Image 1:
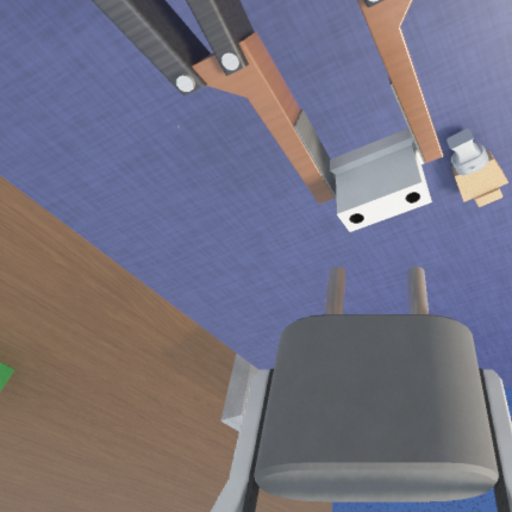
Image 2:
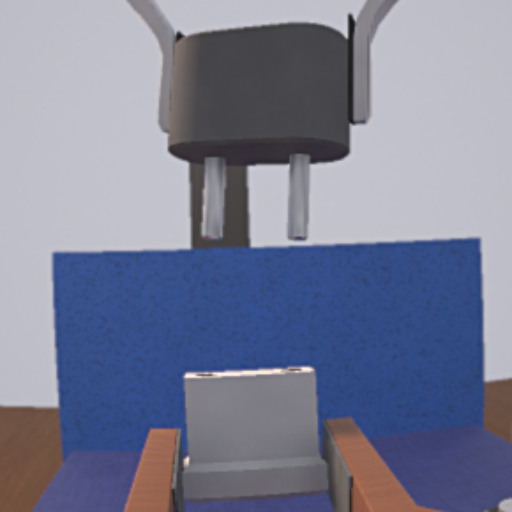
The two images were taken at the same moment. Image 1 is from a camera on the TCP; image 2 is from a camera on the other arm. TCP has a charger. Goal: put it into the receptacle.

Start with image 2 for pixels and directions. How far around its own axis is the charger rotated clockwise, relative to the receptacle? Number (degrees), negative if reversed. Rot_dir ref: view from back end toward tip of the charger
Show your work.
Across its tip, its midline runs from (203, 238) to (307, 240)
Matched to the receptacle, that would run from (198, 236) to (308, 242)
So it's rolled about 23° clockwise
So: 23
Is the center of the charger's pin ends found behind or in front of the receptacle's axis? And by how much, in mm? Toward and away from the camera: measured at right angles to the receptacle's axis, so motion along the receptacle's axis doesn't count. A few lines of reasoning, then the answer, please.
Image 2: tip at (253, 239), receptacle at (248, 372)
Image 1: tip at (376, 270), receptacle at (384, 208)
Let g be the gap along the axis, d the offset away from image 2's camera, and s the offset to the right in image 2
s ≈ 2.4 mm
In image 2 it looks 27.7 mm out along the axis: 0.99 g + 0.1 d = 27.7
In image 1 it looks 14.7 mm out along the axis: 0.71 g + 0.69 d + 0.15 s = 14.7
Solving: g = 28.9 mm, d = -8.9 mm
So: in front, 8.9 mm
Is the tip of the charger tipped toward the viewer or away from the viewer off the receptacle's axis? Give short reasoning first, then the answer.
If it were straight, the charger would be seen about 96° from end-on
It's seen about 95° from end-on
Its back end leans 96 - 95 = 1° toward the viewer, so its tip points away from the viewer
So: away
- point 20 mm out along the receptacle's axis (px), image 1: (392, 259)
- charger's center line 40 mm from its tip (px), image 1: (376, 462)
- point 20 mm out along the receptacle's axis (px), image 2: (244, 283)
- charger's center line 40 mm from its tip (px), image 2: (260, 59)
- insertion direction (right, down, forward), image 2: [0.05, 0.98, -0.18]
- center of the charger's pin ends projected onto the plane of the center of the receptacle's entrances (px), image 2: (260, 376)
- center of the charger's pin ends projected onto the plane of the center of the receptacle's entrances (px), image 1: (367, 191)
